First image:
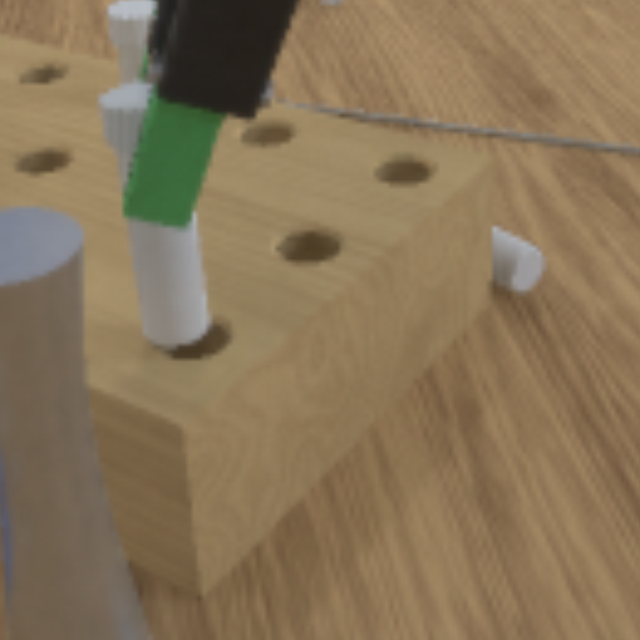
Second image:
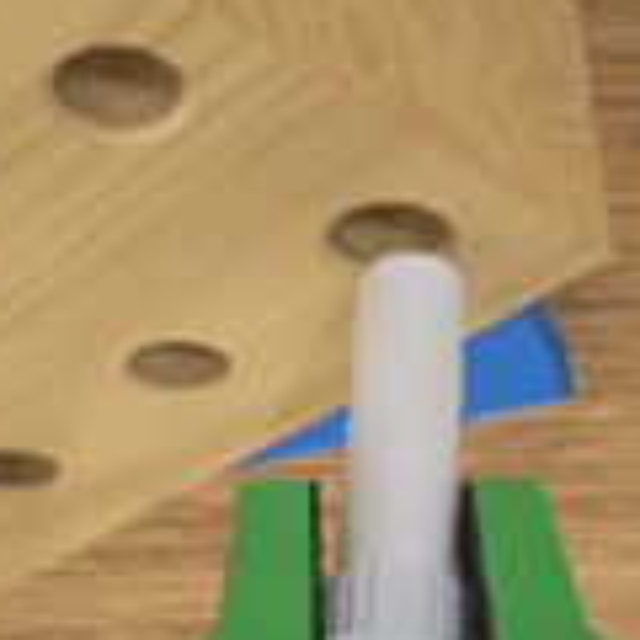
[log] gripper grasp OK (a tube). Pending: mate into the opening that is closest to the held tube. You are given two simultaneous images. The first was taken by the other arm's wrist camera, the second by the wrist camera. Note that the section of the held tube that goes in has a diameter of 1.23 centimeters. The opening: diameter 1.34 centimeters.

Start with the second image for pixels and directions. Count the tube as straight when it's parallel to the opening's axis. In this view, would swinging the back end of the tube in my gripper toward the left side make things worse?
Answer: Yes
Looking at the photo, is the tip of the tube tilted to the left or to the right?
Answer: To the right.
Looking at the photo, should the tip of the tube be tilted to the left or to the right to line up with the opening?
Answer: To the left.
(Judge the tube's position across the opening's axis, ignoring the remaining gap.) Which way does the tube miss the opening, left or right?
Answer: right
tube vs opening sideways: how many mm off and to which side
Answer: 2.6 mm, right
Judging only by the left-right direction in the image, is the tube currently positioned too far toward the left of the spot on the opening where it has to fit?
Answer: No
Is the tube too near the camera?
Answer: No
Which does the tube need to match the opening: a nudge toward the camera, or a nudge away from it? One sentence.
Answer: It needs a nudge toward the camera.
